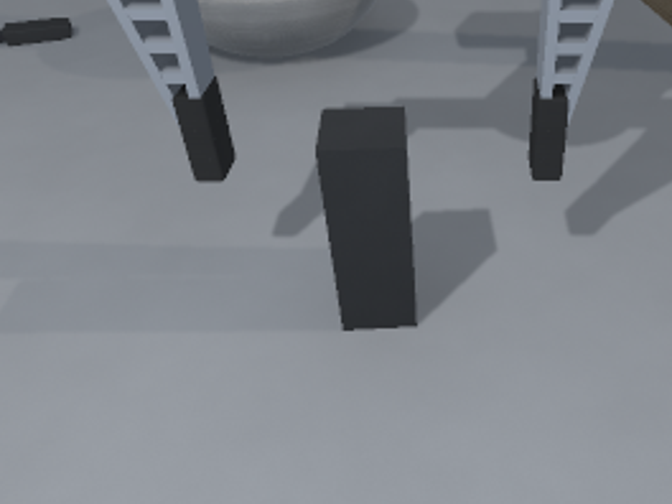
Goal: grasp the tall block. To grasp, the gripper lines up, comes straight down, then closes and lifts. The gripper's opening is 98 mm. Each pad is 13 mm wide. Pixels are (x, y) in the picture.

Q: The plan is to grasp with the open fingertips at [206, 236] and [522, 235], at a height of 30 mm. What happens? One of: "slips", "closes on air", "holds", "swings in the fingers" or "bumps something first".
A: holds
